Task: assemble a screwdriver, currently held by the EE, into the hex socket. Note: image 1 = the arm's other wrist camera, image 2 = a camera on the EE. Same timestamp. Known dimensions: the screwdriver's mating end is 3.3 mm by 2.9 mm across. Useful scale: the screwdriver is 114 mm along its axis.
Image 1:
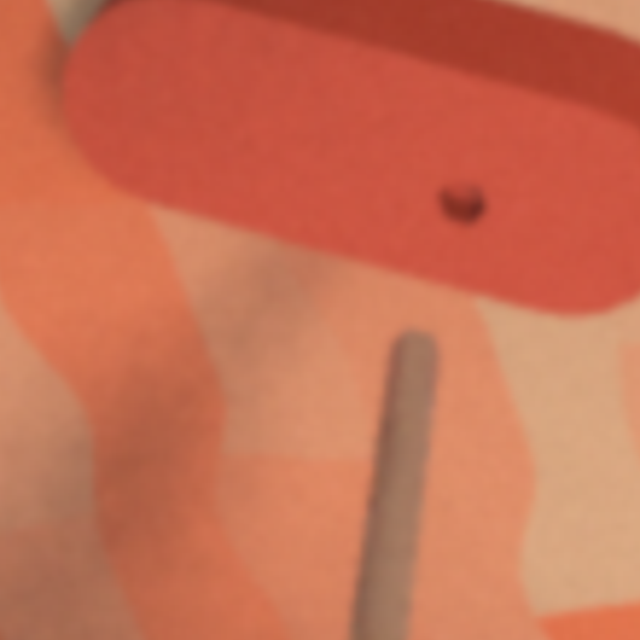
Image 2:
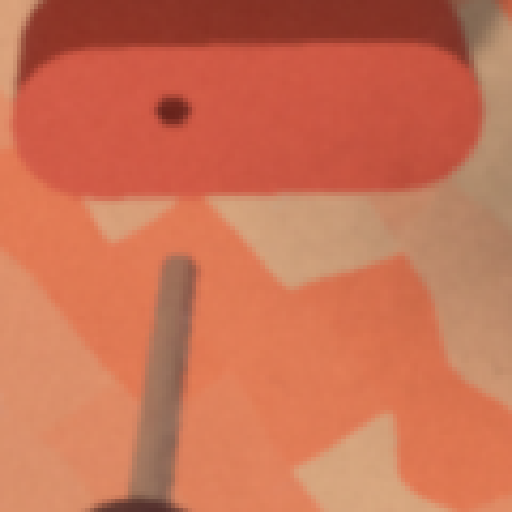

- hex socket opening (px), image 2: x=173, y=110
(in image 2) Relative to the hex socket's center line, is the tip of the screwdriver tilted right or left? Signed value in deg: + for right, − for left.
5
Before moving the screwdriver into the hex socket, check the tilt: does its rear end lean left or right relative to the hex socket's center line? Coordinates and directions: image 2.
left
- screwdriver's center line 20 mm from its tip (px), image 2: x=162, y=396
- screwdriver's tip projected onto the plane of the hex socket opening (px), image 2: x=174, y=123
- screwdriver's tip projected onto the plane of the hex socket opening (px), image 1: x=465, y=185
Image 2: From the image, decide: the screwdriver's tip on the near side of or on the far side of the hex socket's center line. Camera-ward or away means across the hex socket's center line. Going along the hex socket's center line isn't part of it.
far side
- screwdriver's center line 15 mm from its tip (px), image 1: x=398, y=478
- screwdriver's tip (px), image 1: x=415, y=347
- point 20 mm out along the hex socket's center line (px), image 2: x=176, y=220
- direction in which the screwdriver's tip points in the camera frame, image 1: [0.01, -0.53, 0.85]
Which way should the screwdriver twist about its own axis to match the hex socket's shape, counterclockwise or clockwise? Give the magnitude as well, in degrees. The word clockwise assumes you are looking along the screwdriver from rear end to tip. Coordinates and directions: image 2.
Can't tell exactly from this view: somewhere between 16 degrees clockwise and 17 degrees counterclockwise. I'd look again from closer, or from another side.
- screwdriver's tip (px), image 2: x=179, y=266
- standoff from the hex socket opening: 25 mm
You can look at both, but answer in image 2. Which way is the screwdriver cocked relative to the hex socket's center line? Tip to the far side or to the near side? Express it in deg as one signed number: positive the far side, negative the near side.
3
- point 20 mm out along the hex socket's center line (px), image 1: x=423, y=328
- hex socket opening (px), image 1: x=462, y=202
